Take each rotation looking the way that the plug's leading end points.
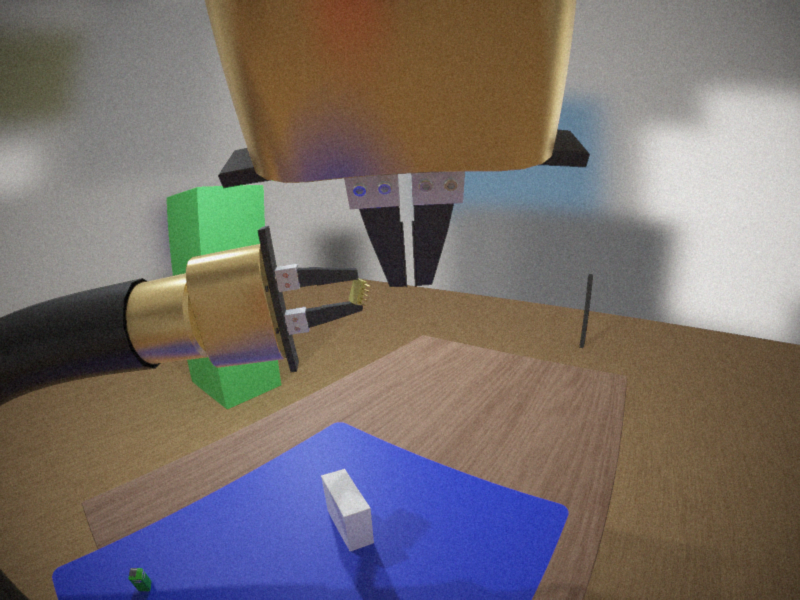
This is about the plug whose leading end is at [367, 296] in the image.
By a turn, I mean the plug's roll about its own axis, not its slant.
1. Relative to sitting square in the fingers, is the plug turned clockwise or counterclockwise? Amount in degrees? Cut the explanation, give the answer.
counterclockwise, 24.2 deg
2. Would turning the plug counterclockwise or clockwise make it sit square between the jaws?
clockwise
